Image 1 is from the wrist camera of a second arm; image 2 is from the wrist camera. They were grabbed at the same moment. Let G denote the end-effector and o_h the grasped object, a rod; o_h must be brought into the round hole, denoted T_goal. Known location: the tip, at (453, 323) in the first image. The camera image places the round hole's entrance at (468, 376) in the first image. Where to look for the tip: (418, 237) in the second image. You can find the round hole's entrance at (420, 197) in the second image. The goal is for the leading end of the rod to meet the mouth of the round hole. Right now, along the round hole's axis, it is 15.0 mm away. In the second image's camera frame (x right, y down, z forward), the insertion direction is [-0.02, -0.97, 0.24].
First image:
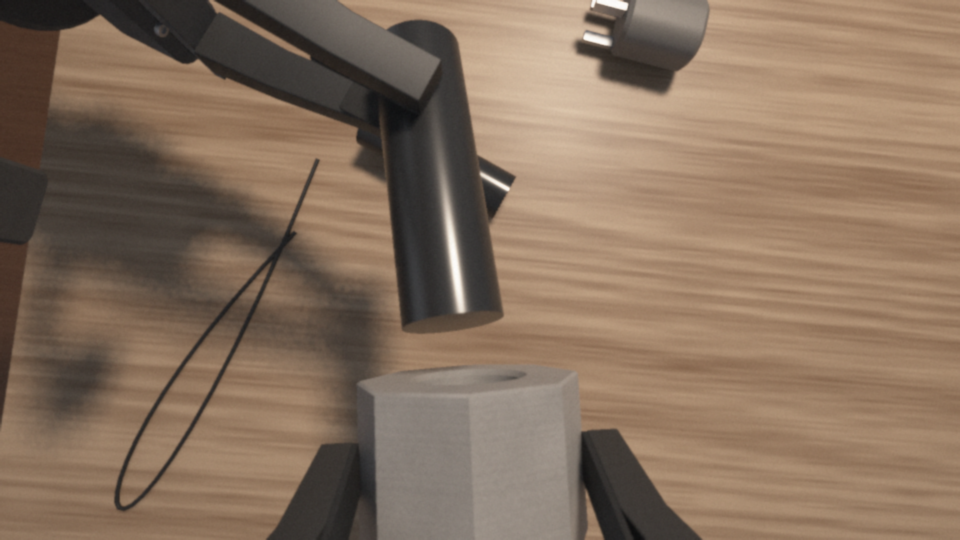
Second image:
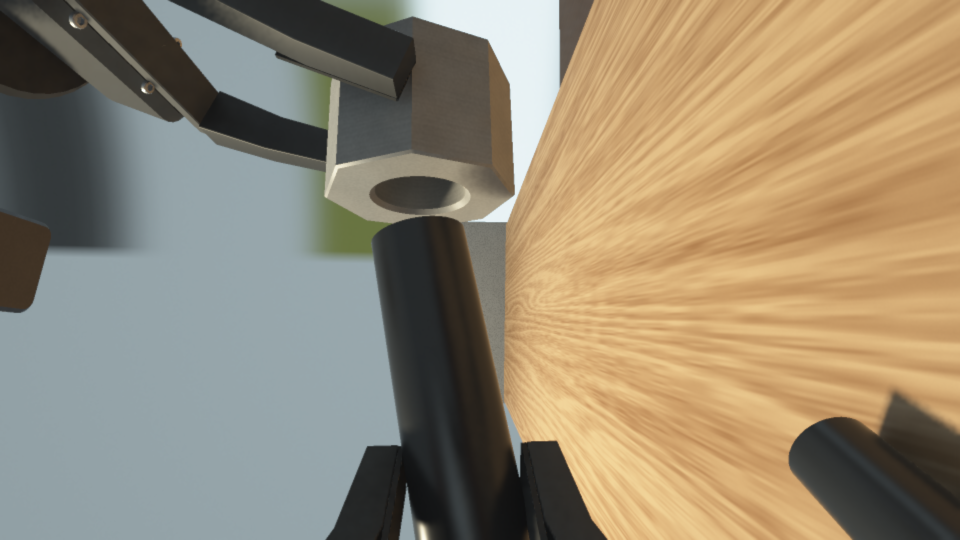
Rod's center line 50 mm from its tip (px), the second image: (448, 399)
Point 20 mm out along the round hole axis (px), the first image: (465, 305)

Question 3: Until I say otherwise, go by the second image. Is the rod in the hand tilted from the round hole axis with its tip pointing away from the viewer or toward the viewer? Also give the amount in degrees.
Away, 7 degrees
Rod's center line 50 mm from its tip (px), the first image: (432, 167)
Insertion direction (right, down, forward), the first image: [0.05, 0.99, -0.10]

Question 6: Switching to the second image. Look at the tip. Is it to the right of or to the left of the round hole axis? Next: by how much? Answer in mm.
Left, 0.5 mm

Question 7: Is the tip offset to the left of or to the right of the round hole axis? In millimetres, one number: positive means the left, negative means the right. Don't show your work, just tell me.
0.5
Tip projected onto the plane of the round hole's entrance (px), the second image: (418, 193)

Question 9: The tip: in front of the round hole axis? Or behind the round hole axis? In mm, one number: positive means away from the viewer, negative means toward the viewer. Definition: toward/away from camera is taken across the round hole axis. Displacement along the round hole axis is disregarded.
-3.5
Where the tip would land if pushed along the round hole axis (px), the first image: (455, 376)

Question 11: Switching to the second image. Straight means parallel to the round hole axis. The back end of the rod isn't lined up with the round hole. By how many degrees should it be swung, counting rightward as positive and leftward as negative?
-10°
